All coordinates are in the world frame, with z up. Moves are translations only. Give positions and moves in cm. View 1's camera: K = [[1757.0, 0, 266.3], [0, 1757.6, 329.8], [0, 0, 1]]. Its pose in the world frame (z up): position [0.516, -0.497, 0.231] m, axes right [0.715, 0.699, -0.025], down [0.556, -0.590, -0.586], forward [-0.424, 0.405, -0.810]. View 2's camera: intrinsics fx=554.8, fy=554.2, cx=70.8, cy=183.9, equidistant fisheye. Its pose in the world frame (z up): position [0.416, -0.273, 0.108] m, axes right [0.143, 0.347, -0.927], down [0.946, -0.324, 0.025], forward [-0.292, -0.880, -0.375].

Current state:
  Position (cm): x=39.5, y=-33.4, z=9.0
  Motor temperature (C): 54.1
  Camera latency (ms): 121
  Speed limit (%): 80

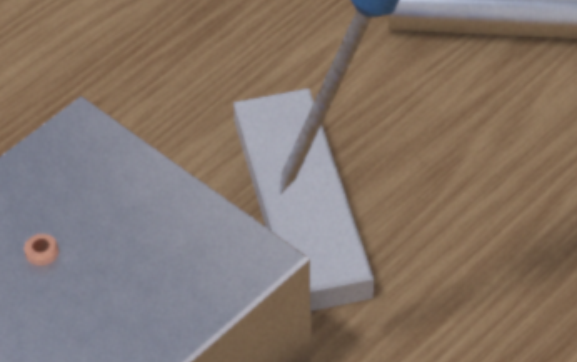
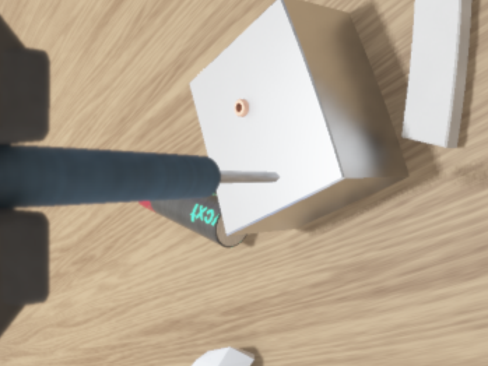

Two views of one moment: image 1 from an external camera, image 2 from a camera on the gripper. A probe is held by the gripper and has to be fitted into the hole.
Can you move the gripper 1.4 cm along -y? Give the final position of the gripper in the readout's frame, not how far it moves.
x=39.5, y=-34.8, z=9.0
